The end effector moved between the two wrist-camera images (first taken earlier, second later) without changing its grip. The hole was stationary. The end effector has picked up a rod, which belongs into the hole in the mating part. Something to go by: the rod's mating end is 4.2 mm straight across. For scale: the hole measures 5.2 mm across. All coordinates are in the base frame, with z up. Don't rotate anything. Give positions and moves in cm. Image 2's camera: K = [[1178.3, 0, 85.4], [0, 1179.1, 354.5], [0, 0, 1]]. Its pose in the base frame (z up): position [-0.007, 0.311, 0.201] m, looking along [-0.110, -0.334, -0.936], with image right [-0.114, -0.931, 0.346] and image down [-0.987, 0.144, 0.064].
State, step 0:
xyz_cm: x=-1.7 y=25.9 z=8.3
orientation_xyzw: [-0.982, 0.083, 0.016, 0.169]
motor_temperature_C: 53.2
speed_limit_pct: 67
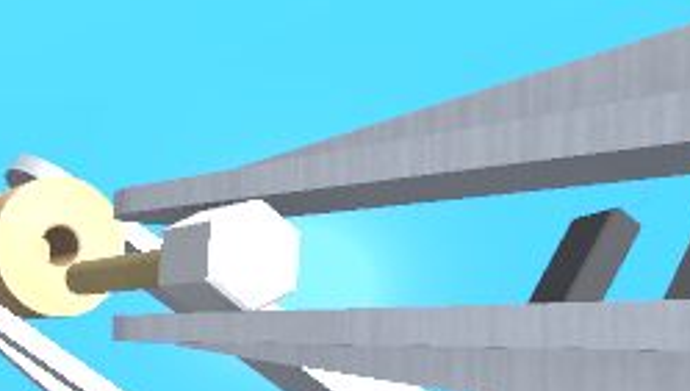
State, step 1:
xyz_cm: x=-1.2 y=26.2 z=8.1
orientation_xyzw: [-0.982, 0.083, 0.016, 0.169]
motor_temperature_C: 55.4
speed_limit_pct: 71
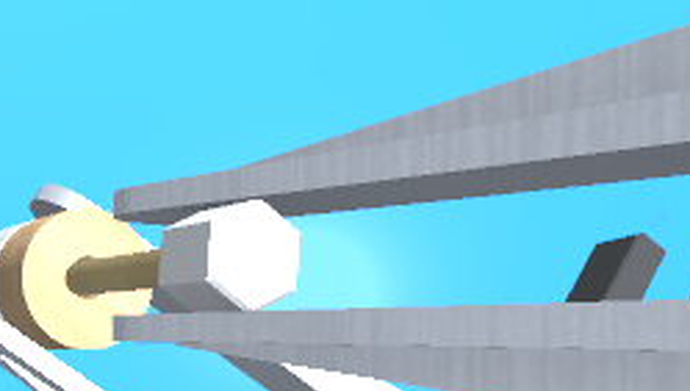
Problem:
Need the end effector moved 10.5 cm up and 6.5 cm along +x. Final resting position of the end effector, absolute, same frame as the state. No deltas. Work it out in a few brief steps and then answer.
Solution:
Now at x=-1.2 y=26.2 z=8.1
Move by x=6.5 y=0.0 z=10.5
x: -1.2 + 6.5 = 5.3
y: 26.2 + 0.0 = 26.2
z: 8.1 + 10.5 = 18.6
So: x=5.3 y=26.2 z=18.6
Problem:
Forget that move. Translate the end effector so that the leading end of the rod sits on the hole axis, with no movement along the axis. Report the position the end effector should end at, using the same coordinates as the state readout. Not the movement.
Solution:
x=-1.2 y=26.1 z=8.1
